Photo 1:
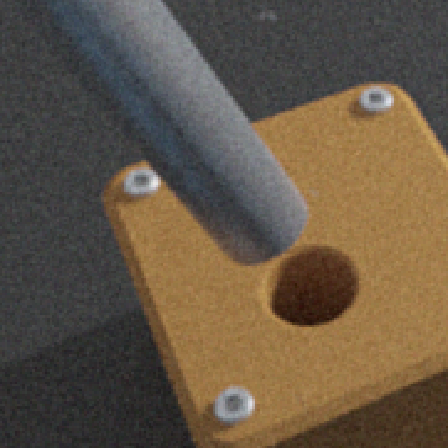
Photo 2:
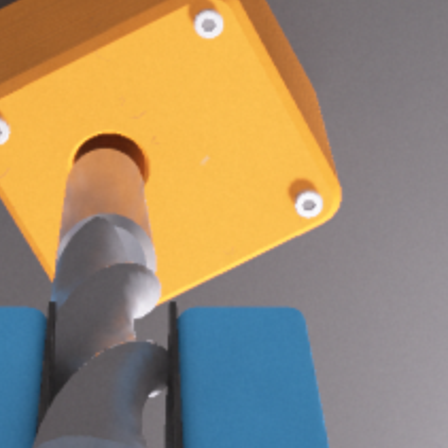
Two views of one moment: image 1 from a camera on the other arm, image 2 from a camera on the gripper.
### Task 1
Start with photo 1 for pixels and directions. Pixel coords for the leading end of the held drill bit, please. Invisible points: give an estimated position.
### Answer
[268, 231]
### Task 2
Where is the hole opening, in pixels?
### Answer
[309, 285]
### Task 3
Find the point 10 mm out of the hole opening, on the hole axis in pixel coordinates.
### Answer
[302, 241]
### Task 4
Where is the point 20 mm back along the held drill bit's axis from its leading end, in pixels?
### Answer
[184, 124]
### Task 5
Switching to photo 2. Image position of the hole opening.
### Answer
[108, 168]
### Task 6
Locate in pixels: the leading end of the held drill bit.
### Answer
[104, 186]
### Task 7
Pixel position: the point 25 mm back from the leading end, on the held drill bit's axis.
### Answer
[105, 218]
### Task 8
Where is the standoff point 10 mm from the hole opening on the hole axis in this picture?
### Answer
[107, 201]
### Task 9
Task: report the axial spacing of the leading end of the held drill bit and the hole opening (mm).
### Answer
13 mm
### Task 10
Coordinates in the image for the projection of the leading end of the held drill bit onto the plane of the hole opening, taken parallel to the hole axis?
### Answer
[106, 146]
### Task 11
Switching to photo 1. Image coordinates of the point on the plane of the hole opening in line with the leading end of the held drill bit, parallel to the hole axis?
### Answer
[279, 287]
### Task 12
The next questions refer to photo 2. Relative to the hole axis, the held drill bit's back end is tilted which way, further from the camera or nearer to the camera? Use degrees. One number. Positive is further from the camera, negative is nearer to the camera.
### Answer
-20
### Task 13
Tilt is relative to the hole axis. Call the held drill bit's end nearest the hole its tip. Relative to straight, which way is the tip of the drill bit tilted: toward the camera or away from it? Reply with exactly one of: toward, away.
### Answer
away
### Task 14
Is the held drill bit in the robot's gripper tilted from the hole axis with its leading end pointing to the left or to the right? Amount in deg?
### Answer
Left, 1 degree
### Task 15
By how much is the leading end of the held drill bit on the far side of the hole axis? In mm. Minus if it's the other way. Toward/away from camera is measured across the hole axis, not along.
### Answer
-4
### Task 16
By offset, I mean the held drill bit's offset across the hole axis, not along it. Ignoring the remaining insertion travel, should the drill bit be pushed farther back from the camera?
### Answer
Yes.
